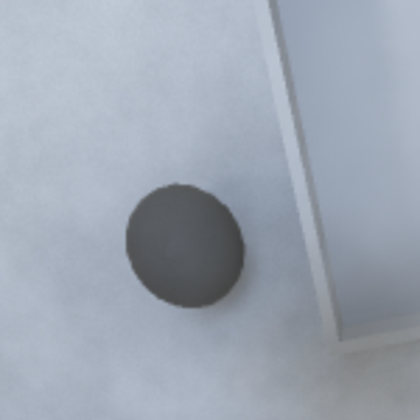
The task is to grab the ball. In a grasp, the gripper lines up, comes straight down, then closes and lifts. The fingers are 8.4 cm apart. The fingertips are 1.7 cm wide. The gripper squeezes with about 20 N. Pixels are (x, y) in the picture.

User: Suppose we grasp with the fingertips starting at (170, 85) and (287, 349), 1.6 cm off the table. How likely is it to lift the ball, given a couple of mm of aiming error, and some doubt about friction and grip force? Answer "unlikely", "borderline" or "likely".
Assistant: borderline
